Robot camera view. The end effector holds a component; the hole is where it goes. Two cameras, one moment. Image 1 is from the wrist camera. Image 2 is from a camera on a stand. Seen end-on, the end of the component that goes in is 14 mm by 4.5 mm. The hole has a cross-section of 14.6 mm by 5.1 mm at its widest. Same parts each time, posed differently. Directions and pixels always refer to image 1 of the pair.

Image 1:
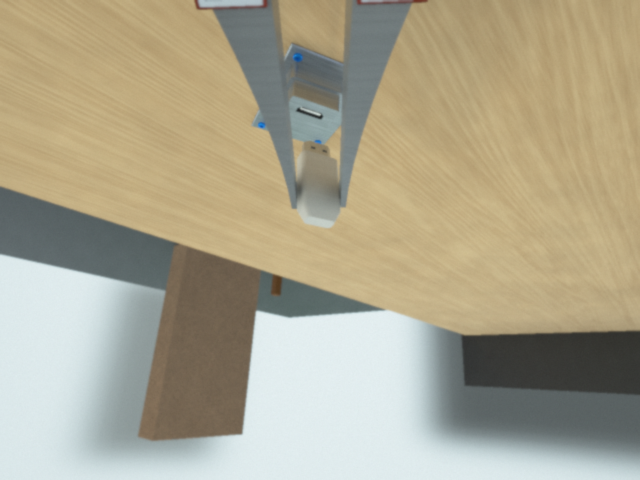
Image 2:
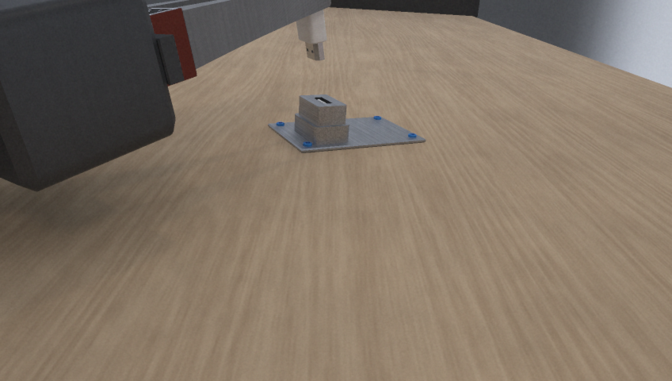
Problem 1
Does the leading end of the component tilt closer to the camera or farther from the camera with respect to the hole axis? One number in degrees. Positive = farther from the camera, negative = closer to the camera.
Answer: 10

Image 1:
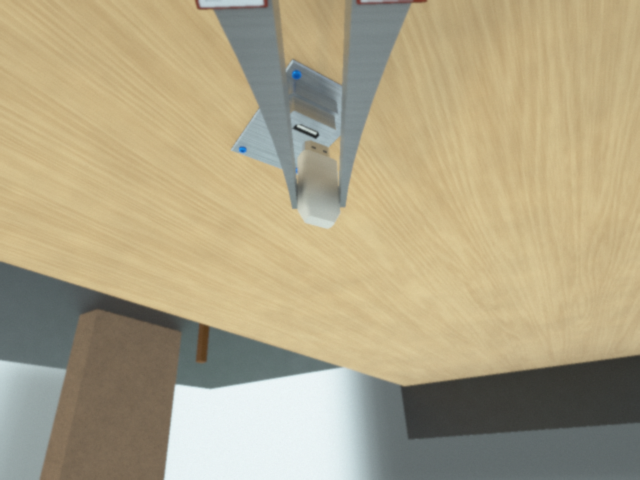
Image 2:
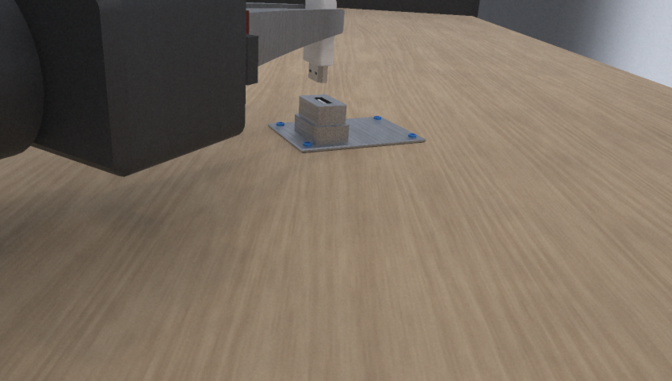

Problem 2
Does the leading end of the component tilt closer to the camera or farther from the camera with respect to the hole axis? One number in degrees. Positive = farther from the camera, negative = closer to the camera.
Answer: 1

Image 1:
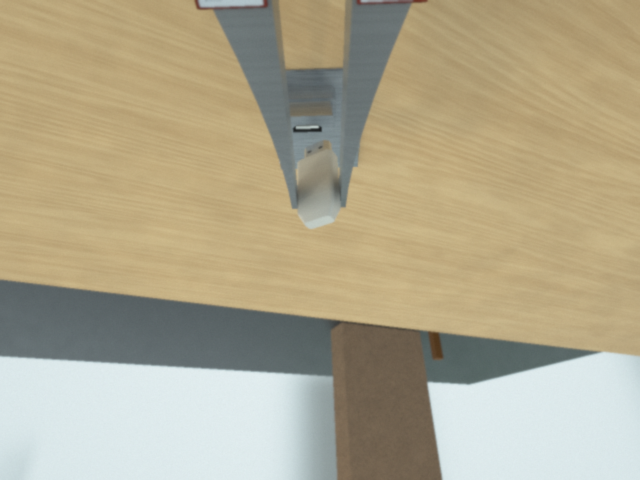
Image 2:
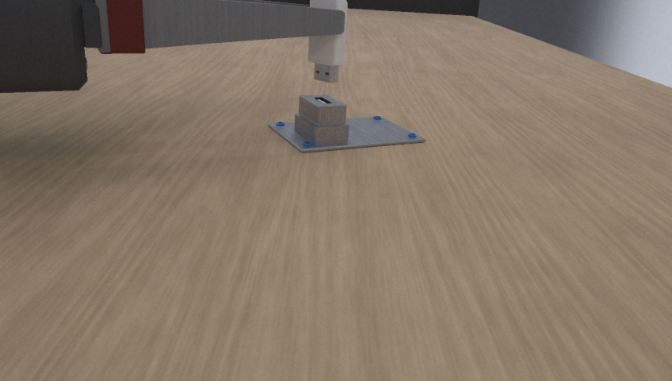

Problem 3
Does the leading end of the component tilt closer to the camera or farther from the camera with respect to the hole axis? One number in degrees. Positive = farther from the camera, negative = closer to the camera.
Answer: 0

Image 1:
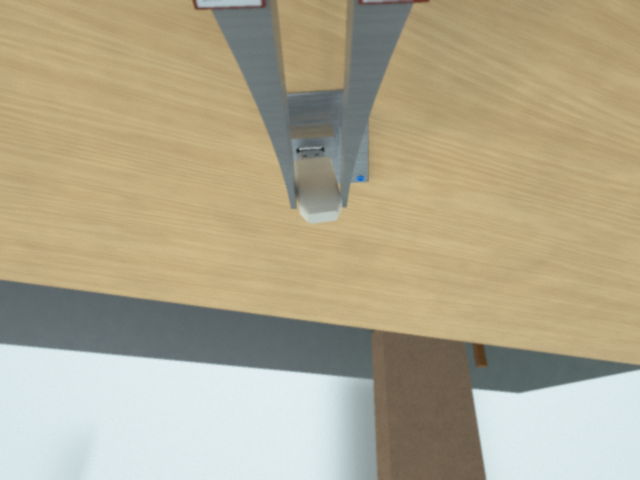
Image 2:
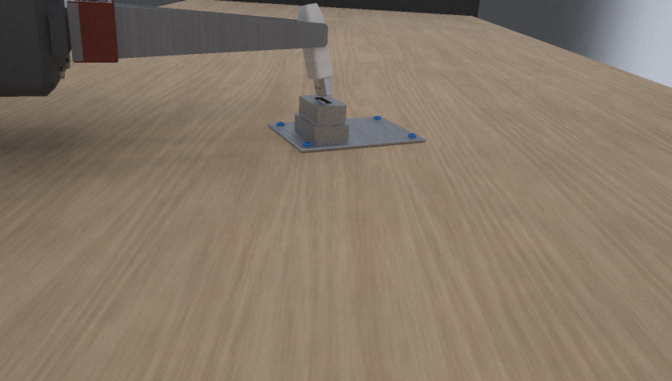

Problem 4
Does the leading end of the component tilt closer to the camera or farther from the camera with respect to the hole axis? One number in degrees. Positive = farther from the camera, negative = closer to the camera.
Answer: 11

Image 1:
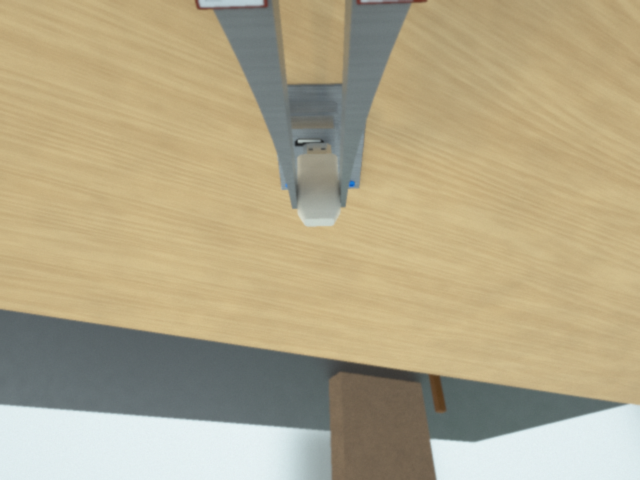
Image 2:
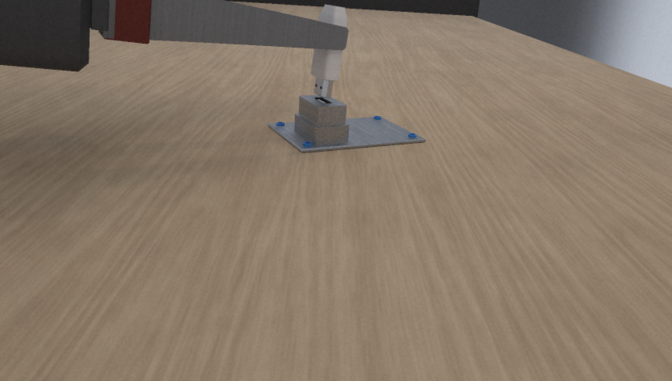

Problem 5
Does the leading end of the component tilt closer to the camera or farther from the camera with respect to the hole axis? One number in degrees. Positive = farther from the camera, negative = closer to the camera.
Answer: -7

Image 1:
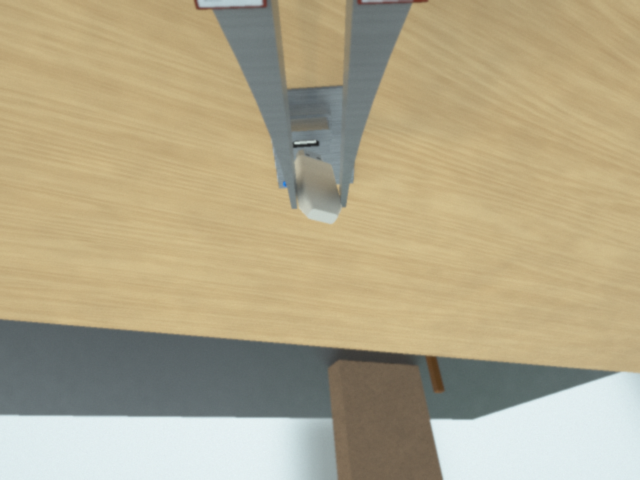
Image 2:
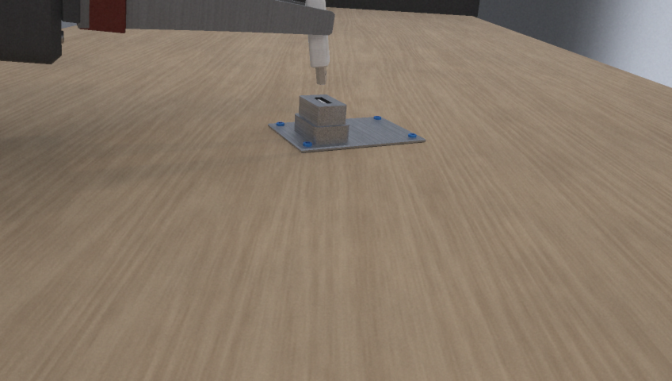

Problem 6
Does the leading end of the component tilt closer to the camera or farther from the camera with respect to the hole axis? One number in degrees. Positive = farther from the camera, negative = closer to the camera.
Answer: 6
